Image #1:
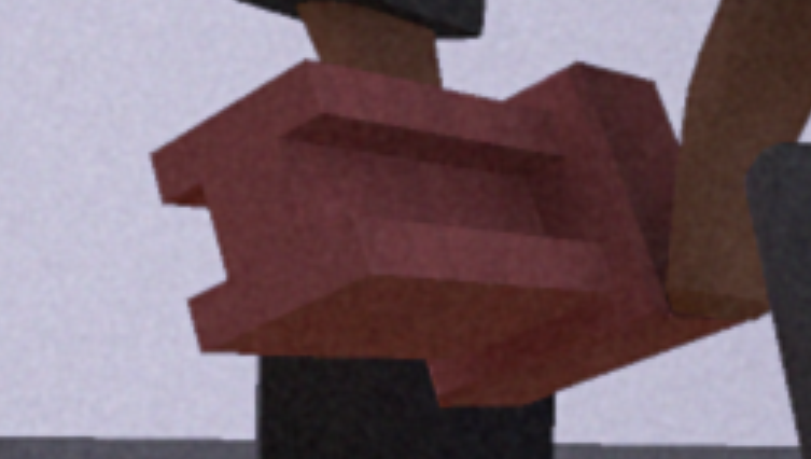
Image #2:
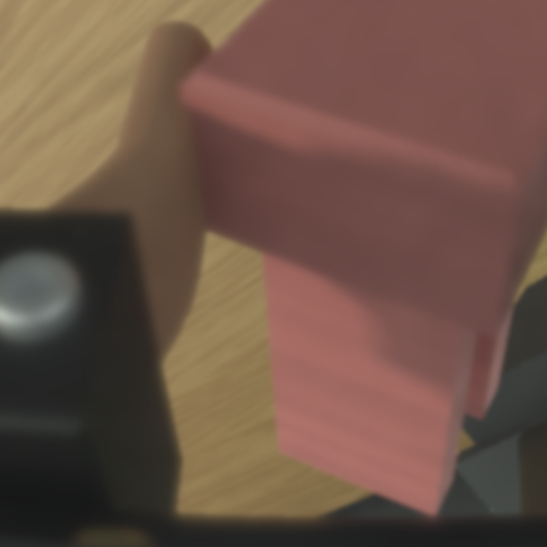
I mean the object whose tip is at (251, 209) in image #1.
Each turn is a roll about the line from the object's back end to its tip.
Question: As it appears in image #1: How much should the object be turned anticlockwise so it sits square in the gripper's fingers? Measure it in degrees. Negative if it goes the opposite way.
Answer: -26

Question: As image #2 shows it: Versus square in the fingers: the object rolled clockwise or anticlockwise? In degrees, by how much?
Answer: clockwise, 26°

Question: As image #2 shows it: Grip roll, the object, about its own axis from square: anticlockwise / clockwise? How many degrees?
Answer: clockwise, 26°

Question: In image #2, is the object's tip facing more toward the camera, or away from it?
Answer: away
